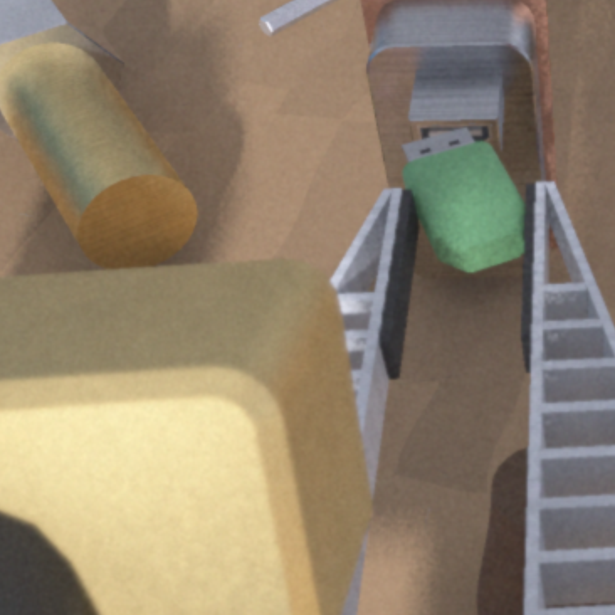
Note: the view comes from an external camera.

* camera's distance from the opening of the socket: 24.9 cm
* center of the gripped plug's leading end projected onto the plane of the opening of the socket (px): (437, 125)
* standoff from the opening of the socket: 6.2 mm
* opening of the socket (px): (455, 135)

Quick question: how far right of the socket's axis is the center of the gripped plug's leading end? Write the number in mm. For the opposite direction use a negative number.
-4.0

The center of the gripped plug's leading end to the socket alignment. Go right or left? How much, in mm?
4.0 mm right

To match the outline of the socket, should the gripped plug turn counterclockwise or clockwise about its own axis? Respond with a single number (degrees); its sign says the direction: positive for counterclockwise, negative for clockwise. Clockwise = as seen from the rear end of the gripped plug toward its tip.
-1

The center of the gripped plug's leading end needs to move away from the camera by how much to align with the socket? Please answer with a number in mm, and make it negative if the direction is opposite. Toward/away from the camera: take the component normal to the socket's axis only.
2.0

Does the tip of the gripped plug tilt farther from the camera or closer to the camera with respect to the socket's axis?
farther

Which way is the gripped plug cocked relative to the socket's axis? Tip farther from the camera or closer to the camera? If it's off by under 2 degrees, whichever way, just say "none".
farther
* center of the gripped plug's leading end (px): (435, 143)

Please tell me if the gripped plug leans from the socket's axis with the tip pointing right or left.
left

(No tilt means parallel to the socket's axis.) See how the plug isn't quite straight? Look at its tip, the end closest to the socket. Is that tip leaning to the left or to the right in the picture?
Left
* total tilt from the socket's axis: 22 degrees
